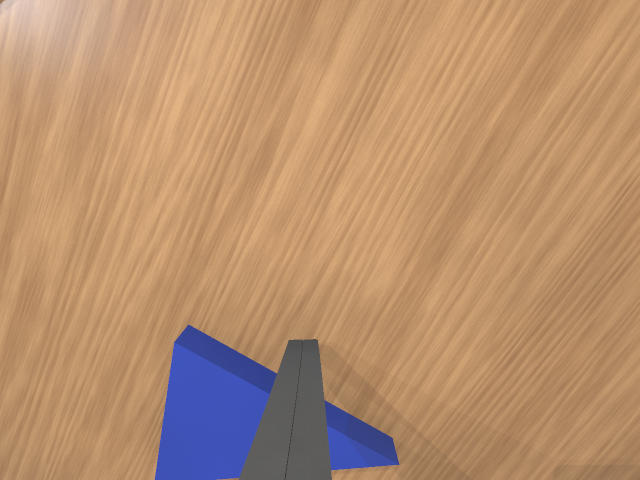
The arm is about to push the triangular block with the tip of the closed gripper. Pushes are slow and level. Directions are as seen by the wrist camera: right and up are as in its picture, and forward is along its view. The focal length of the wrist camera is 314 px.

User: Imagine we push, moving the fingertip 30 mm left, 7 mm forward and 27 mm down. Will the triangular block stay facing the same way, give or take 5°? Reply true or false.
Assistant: false

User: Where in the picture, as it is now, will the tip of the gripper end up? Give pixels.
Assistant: (240, 398)
